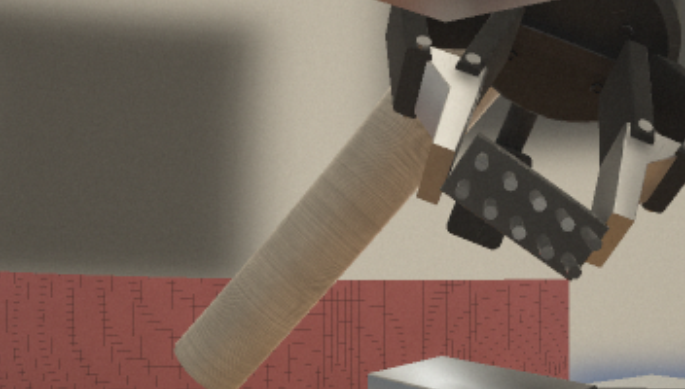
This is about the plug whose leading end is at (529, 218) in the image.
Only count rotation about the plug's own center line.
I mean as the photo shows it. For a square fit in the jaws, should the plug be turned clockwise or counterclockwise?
Counterclockwise
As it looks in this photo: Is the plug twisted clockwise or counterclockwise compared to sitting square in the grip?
Clockwise
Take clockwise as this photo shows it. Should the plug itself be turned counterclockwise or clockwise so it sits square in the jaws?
Counterclockwise
